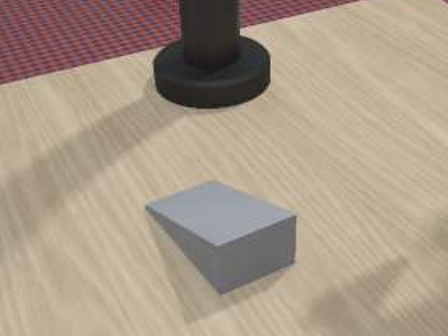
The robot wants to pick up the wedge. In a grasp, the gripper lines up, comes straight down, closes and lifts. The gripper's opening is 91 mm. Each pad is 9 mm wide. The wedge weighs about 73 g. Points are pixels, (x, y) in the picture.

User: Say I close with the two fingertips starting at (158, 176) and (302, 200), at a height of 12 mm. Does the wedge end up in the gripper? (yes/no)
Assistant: no
